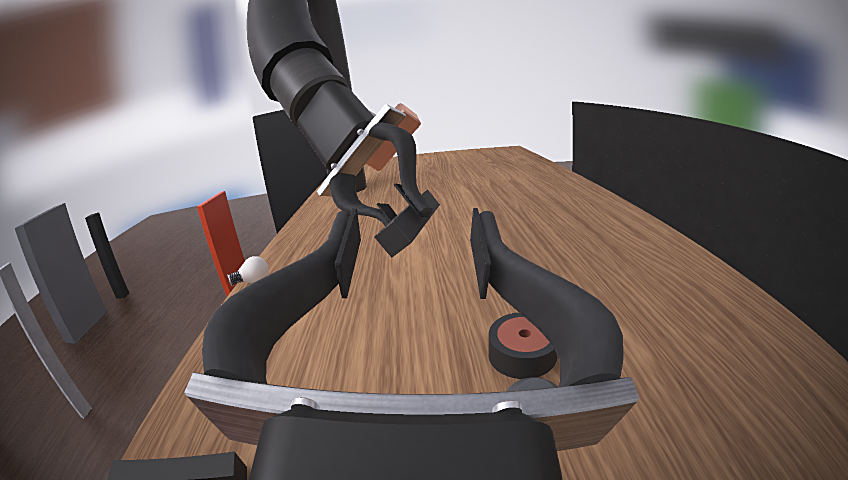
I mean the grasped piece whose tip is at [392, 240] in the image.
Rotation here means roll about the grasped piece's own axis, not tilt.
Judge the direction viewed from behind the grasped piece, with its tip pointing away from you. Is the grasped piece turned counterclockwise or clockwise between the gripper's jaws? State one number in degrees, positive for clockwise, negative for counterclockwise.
-7
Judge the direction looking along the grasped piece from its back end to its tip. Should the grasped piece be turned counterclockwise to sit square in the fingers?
no
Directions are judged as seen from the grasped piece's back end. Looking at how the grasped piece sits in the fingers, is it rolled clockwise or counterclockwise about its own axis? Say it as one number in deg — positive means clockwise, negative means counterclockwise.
-7
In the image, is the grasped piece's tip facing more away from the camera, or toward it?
toward
